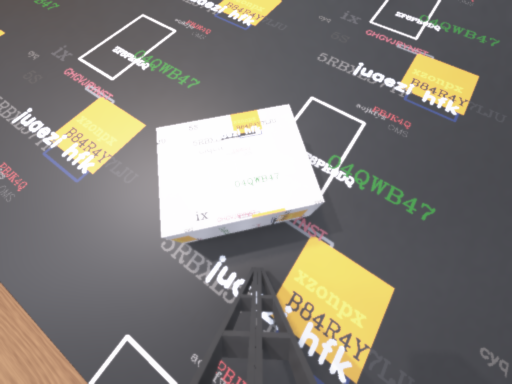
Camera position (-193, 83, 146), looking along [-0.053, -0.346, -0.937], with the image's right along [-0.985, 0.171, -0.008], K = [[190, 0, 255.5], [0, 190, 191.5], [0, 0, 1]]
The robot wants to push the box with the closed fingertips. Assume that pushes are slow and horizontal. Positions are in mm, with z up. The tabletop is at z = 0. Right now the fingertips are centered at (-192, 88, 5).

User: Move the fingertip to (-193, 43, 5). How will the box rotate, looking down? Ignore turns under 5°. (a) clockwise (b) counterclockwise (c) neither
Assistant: c
